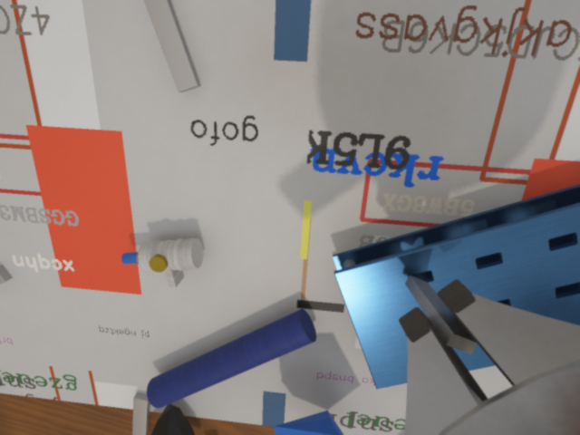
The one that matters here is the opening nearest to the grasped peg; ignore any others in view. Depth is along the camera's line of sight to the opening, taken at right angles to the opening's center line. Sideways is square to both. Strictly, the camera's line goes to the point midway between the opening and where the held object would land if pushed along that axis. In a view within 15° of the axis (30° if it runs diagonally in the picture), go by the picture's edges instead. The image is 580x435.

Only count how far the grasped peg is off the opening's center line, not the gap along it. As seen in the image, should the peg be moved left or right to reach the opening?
Right
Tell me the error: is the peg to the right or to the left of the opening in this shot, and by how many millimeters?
To the left, 2.2 millimeters
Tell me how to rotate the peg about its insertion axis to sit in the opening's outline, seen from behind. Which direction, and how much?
Counterclockwise, 43.4 degrees
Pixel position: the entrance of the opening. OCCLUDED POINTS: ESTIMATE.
[420, 278]
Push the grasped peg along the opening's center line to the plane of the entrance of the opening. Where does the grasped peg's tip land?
[414, 278]
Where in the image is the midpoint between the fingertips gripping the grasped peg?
[441, 317]
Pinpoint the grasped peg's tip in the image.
[416, 283]
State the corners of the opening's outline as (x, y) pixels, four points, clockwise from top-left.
[407, 276], [431, 269], [434, 280], [410, 287]
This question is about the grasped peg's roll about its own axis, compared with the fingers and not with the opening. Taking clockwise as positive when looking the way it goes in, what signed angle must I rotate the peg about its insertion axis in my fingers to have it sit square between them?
25.7°
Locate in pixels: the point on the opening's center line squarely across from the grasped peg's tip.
[423, 283]
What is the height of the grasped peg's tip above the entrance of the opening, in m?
0.0032
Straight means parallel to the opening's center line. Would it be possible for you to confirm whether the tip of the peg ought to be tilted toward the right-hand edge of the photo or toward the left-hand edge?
It ought to be tilted toward the right-hand edge.
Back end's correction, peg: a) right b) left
b
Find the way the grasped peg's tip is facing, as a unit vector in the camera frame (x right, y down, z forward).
[0.00, -0.29, 0.96]
